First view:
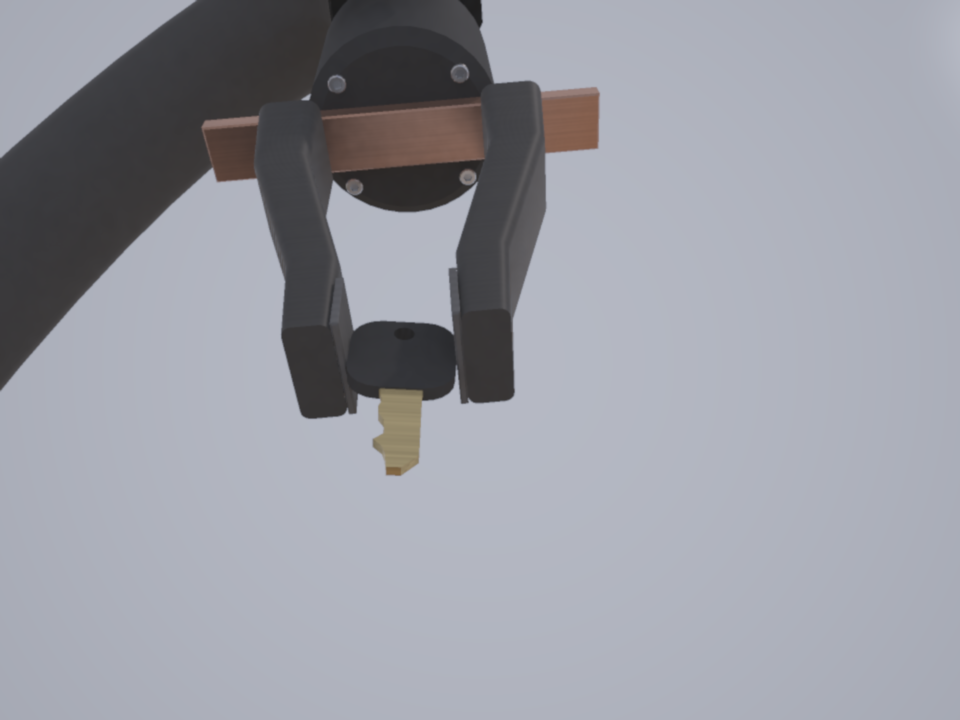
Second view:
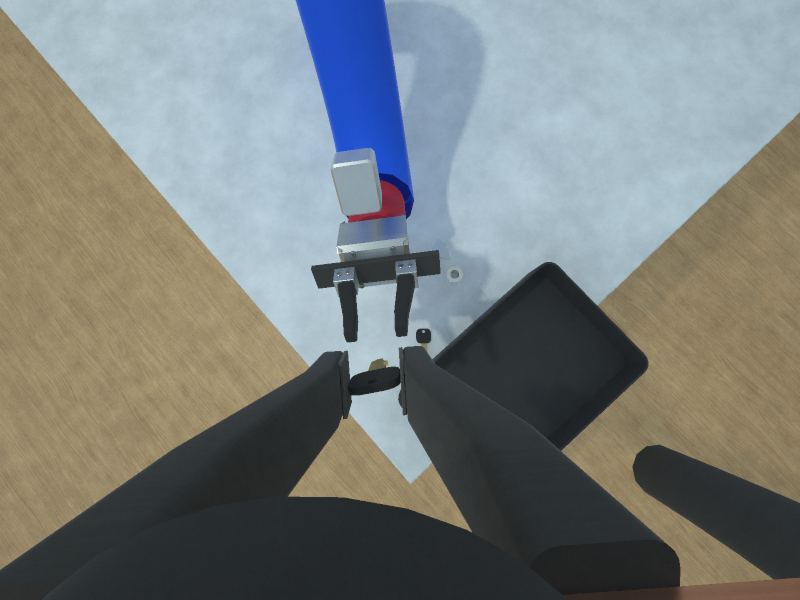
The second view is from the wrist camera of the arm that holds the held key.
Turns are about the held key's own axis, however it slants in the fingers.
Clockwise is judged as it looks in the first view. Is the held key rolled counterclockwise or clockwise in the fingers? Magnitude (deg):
8° clockwise
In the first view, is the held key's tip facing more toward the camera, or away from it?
toward
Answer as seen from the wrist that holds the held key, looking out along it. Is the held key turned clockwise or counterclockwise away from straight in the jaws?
counterclockwise
